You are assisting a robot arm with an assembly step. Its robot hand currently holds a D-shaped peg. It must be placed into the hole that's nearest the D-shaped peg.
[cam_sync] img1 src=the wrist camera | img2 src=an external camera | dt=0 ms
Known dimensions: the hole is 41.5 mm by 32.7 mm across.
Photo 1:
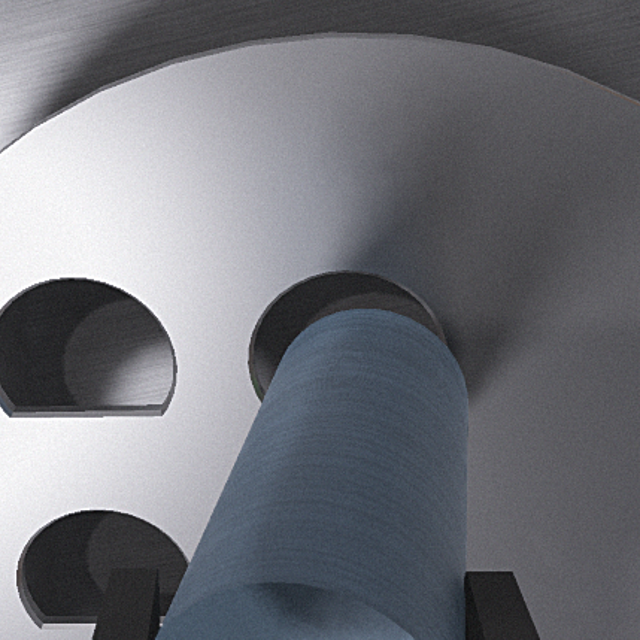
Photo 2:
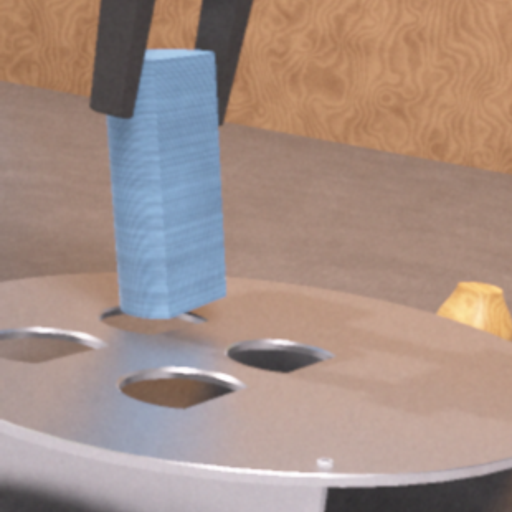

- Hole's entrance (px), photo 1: [347, 361]
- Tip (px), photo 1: [369, 400]
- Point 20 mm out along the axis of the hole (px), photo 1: [349, 410]
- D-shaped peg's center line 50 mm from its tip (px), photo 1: [341, 527]
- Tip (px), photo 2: [175, 302]
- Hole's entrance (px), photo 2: [155, 319]
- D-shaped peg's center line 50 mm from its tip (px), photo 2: [167, 177]
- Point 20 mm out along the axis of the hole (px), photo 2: [160, 270]
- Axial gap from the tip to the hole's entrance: 7.5 mm
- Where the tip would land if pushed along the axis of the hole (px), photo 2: [172, 321]
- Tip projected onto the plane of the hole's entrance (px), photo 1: [368, 382]

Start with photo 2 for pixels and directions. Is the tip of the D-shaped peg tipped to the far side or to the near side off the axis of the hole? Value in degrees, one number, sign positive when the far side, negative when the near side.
3

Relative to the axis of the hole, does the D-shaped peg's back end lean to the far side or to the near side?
Near side

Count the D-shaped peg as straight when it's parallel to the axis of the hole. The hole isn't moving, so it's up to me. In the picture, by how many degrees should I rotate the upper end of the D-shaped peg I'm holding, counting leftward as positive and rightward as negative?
-10°

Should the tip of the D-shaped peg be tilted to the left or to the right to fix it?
The tip should be tilted to the left.

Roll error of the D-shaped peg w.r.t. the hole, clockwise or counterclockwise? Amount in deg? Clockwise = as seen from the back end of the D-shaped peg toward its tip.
Clockwise, 3°

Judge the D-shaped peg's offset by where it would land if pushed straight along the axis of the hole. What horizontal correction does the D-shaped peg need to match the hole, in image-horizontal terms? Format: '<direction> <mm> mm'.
left 6.8 mm
